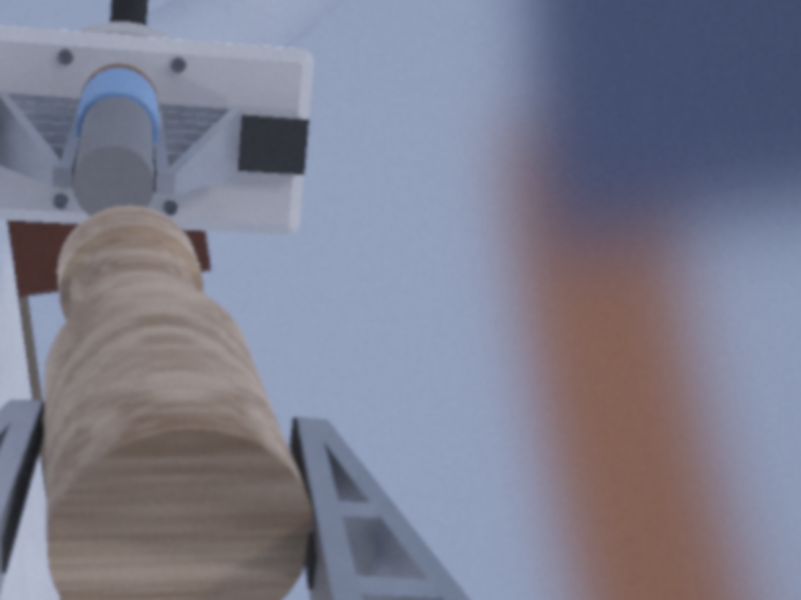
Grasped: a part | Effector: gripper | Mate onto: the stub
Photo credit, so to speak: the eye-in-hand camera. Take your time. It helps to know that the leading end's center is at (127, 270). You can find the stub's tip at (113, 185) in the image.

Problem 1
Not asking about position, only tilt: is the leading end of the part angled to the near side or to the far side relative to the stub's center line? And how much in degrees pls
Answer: 0.3 deg to the near side
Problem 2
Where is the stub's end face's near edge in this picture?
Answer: (115, 146)
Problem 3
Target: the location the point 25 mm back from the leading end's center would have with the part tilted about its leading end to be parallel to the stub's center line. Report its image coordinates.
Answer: (126, 332)
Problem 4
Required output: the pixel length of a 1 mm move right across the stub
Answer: 4.9
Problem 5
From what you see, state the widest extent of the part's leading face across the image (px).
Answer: 138
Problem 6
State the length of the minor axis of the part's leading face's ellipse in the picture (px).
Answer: 126
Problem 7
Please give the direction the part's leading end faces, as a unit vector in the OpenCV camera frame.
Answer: [-0.18, -0.42, 0.89]
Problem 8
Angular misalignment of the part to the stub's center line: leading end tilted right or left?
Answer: left
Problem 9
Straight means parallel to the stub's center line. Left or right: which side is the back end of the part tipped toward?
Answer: Right
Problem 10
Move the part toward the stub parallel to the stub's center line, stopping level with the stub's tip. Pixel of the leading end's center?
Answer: (129, 193)
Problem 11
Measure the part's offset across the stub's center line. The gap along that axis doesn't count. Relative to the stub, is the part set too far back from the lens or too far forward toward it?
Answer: Too far back from the lens, 1 mm.
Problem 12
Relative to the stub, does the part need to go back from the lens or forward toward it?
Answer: Forward toward the lens, 1 mm.
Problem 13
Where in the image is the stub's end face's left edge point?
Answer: (72, 183)
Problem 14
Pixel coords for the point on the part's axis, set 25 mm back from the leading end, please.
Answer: (140, 333)
